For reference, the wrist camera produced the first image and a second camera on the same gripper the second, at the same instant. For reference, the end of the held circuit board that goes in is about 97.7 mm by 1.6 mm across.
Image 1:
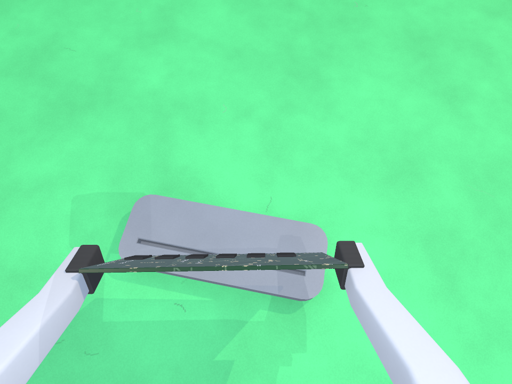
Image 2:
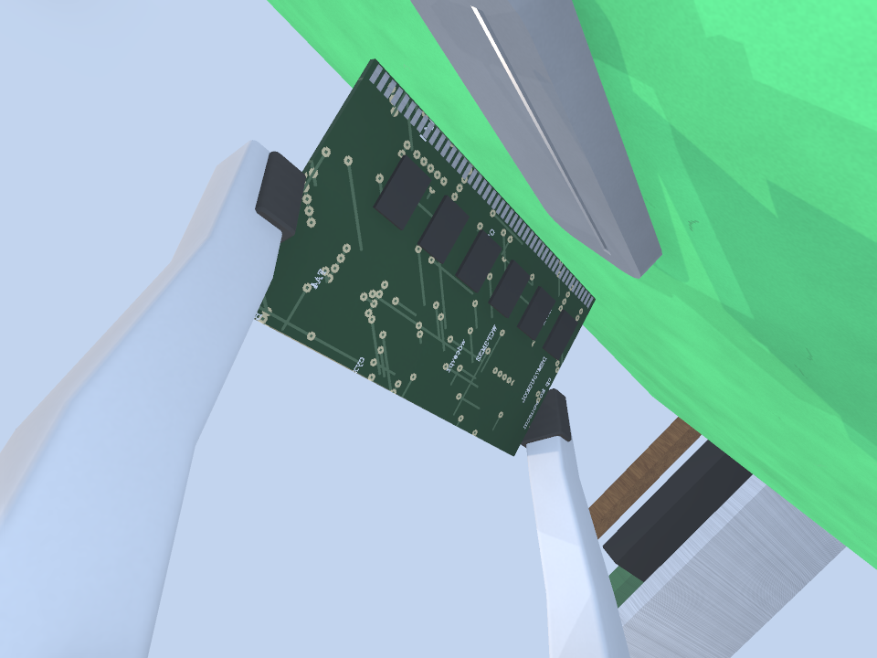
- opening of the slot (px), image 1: [219, 256]
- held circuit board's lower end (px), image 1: [228, 255]
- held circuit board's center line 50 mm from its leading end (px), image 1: [213, 267]
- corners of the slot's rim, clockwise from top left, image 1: [140, 238], [302, 270], [301, 274], [139, 243]
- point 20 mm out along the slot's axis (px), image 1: [216, 248]
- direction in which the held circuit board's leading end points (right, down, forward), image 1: [0.02, 0.10, 0.99]
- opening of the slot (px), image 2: [560, 164]
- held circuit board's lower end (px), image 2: [509, 206]
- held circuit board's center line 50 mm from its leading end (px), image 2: [410, 385]
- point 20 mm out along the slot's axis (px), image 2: [506, 223]
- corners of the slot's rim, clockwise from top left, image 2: [477, 15], [485, 19], [608, 251], [602, 247]
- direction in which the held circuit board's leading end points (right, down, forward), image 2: [0.48, -0.87, 0.12]
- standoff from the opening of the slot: 17.3 mm
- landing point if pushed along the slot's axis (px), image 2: [557, 152]
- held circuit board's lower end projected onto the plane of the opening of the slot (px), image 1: [230, 262]

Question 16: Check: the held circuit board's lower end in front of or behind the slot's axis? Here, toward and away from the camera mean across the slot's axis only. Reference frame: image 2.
in front

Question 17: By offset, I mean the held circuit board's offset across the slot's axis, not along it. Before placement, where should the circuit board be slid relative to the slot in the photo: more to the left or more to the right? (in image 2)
It should be slid more to the right.

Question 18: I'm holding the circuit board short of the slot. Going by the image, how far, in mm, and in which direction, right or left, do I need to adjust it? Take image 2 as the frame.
2.4 mm, right

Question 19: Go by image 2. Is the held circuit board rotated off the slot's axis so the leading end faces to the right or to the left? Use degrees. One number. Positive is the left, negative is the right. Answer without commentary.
12.8

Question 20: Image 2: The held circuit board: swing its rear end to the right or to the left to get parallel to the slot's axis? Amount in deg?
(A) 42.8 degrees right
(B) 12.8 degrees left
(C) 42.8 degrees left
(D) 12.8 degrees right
B

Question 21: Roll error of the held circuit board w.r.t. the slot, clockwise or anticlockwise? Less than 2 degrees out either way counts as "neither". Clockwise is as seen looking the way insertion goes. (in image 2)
anticlockwise

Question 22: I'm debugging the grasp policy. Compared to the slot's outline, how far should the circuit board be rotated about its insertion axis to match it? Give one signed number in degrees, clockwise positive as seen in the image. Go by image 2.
11.9°

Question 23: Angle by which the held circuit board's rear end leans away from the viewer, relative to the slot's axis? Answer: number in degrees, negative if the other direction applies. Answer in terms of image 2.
-12.5

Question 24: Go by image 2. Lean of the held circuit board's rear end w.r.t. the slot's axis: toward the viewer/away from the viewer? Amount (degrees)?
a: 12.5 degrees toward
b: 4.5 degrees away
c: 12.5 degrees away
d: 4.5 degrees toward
a

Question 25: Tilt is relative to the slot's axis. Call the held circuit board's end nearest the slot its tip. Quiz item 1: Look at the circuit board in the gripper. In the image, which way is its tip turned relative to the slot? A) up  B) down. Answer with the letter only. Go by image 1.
A

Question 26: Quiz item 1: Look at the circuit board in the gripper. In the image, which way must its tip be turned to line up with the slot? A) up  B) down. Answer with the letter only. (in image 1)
B
